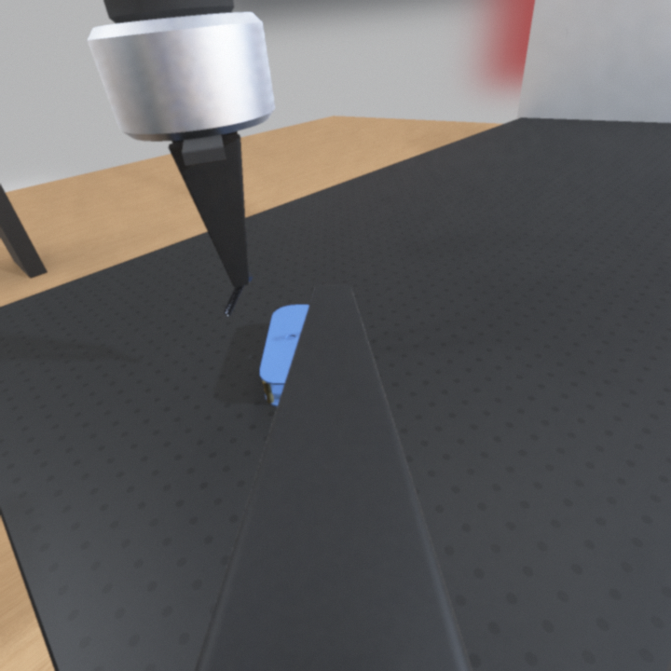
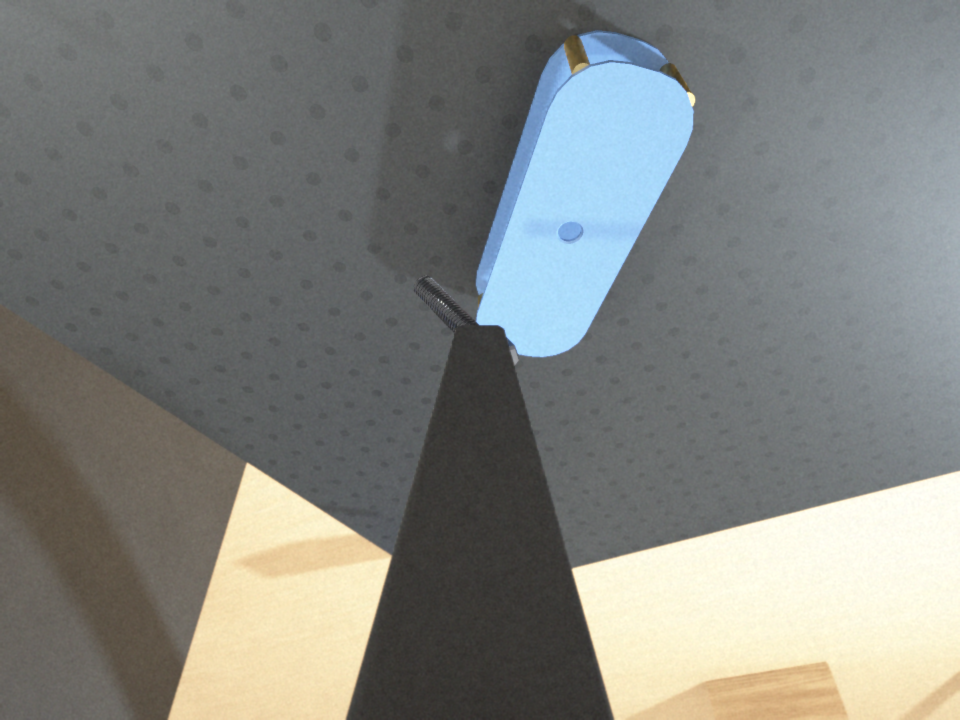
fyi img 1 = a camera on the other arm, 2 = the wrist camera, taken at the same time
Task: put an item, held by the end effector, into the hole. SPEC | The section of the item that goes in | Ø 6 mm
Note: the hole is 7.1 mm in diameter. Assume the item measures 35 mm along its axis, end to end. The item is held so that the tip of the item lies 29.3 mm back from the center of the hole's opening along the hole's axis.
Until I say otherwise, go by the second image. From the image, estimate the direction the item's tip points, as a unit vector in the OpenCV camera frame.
[-0.57, -0.59, 0.57]
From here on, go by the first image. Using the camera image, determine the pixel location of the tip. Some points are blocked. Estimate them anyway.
(227, 313)
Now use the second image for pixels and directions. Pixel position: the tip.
(422, 284)
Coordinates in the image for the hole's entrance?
(569, 232)
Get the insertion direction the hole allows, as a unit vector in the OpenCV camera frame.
[-0.01, -0.72, 0.69]
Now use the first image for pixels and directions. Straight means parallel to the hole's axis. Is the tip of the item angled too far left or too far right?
Too far left
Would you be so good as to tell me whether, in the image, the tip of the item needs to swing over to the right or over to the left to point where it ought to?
It needs to swing 34.4° over to the right.
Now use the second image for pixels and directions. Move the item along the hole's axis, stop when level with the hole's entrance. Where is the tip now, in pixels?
(428, 221)
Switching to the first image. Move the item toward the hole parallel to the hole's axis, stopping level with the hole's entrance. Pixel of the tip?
(235, 345)
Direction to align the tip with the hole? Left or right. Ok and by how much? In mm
42.4 mm right
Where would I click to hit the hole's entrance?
(290, 337)
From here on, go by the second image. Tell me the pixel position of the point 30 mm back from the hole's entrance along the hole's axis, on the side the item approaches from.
(582, 297)
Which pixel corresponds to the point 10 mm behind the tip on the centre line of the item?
(443, 305)
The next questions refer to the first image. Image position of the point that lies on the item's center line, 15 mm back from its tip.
(235, 296)
